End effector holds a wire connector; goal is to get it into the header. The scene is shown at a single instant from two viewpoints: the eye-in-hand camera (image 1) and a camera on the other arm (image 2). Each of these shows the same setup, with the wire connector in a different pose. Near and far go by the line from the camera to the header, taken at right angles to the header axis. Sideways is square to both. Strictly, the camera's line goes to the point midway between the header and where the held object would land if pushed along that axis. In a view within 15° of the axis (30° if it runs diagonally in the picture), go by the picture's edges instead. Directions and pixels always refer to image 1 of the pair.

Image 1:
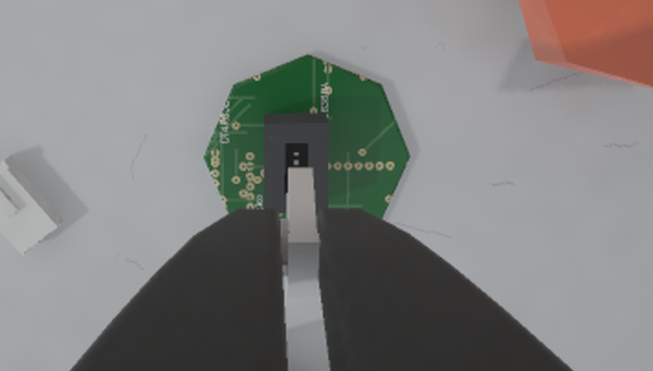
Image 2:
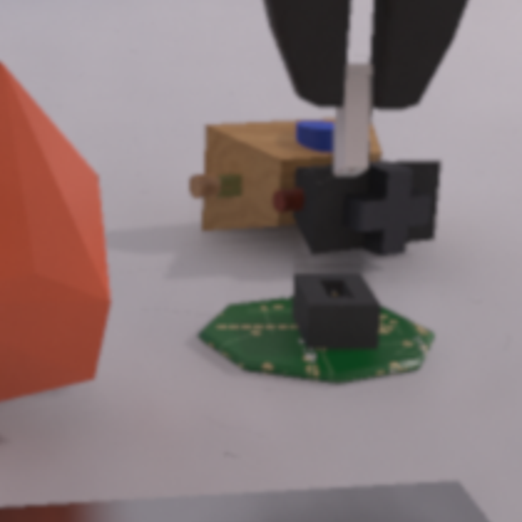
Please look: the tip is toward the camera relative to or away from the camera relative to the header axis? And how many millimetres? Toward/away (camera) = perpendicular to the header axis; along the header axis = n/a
toward, 4.2 mm
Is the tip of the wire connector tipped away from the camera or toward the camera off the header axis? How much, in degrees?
toward, 20 deg
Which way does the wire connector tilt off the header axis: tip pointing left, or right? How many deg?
right, 3 deg
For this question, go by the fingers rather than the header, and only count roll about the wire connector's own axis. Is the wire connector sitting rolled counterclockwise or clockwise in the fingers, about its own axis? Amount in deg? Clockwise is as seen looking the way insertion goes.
0 deg
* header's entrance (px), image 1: (296, 169)
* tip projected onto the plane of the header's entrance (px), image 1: (294, 150)
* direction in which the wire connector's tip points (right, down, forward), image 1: [-0.01, -0.47, 0.88]

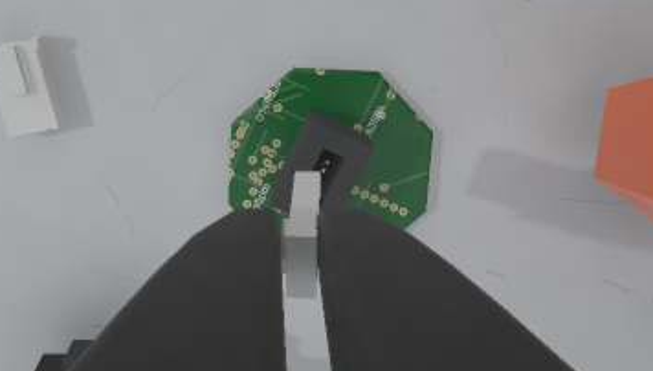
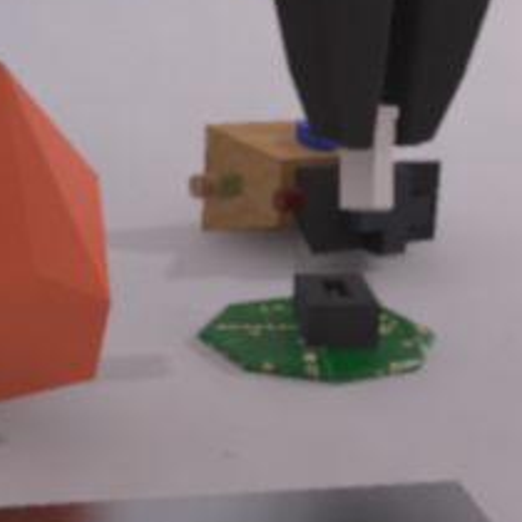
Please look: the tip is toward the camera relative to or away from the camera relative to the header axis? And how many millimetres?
toward, 3.2 mm
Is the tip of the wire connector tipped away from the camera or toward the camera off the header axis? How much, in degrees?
toward, 12 deg
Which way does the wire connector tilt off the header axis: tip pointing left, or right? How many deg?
right, 8 deg
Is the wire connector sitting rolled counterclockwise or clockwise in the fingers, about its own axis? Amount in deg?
counterclockwise, 1 deg
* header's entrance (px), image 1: (322, 177)
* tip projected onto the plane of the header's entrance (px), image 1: (303, 165)
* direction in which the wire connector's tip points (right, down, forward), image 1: [0.09, -0.39, 0.92]

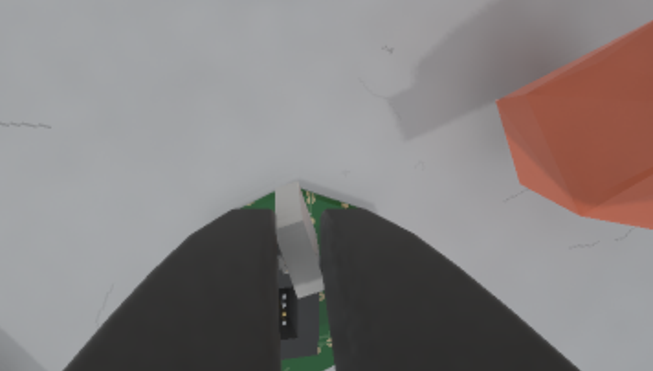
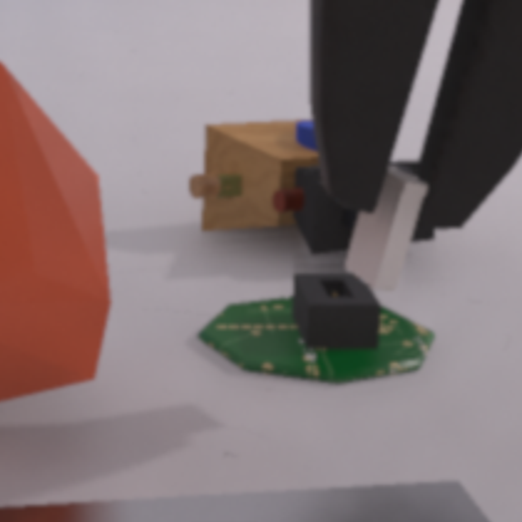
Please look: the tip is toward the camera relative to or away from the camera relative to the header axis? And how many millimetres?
toward, 24.6 mm
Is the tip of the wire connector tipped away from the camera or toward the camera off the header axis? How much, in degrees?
away, 5 deg
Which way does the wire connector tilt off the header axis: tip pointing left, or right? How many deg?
right, 11 deg
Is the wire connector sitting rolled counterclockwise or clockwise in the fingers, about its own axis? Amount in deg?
counterclockwise, 19 deg
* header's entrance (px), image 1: (286, 313)
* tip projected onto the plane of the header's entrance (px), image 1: (283, 190)
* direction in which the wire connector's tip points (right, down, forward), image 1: [-0.02, -0.17, 0.99]

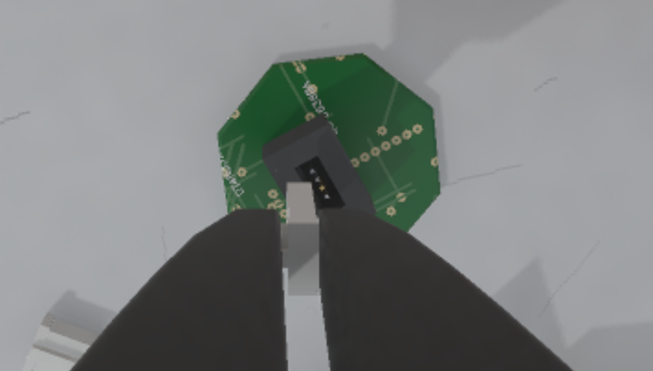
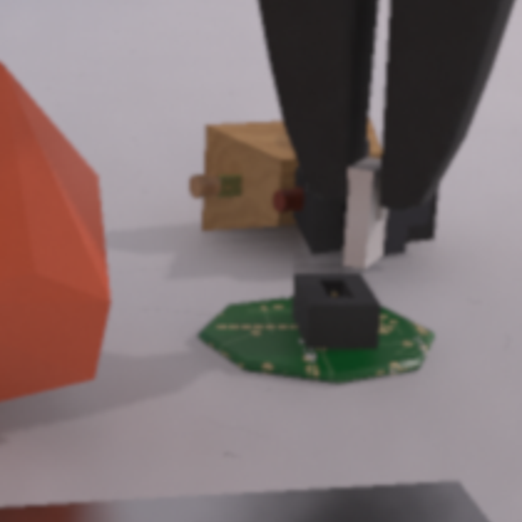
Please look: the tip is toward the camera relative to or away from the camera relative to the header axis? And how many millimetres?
away, 1.7 mm
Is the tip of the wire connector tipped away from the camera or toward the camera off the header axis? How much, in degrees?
0 deg
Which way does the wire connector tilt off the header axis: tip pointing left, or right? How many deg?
0 deg
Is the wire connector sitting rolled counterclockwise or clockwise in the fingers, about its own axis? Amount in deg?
0 deg
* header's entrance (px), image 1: (320, 186)
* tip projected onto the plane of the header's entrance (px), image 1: (297, 198)
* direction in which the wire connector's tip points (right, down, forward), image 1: [-0.01, -0.17, 0.99]

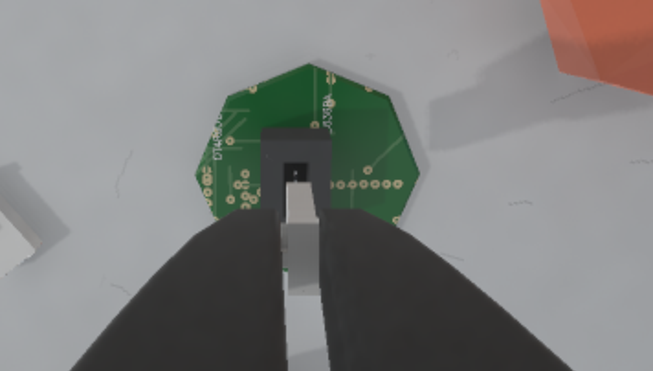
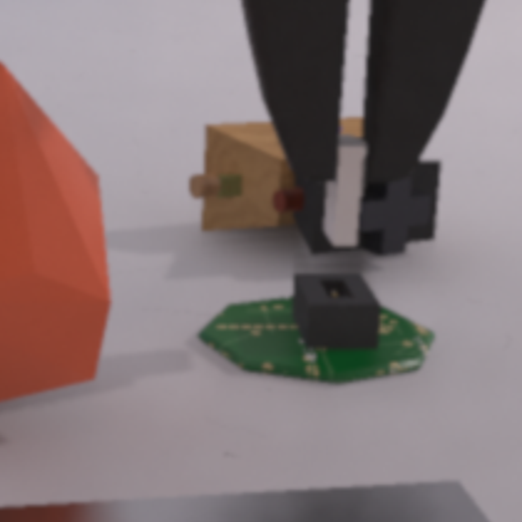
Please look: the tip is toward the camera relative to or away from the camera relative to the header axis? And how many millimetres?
0.0 mm
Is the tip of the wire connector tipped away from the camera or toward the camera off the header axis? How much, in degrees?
0 deg
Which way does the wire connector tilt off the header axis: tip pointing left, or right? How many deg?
0 deg
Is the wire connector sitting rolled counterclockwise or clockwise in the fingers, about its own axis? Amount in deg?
0 deg
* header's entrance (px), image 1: (296, 190)
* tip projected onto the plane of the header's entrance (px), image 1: (296, 190)
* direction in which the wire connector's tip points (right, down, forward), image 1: [-0.02, -0.17, 0.99]

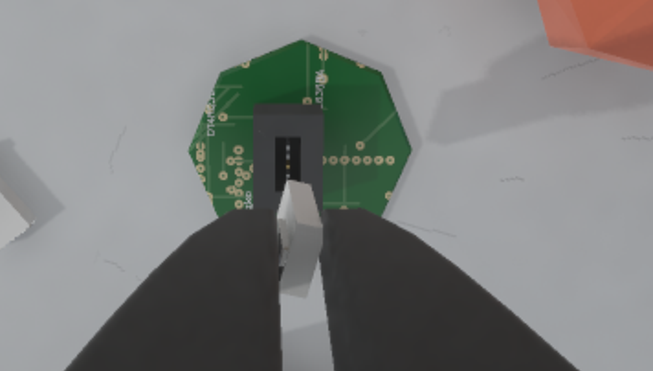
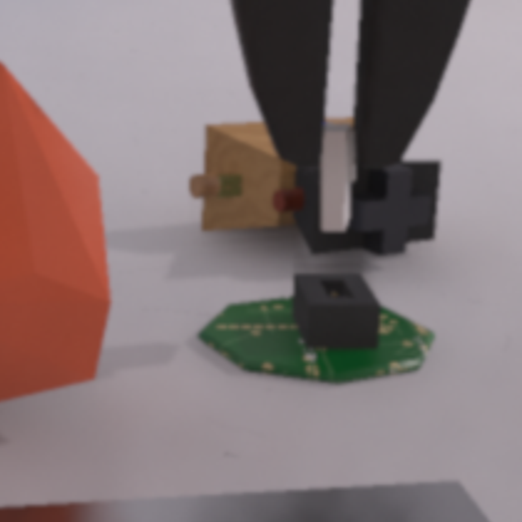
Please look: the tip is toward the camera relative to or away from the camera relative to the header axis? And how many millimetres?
away, 4.4 mm
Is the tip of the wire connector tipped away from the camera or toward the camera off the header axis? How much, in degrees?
toward, 2 deg
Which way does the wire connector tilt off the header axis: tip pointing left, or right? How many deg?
left, 3 deg
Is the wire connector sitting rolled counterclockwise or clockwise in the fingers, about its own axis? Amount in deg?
clockwise, 15 deg
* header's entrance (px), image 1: (288, 164)
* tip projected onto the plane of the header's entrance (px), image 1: (289, 184)
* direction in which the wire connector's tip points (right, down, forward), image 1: [-0.07, -0.20, 0.98]
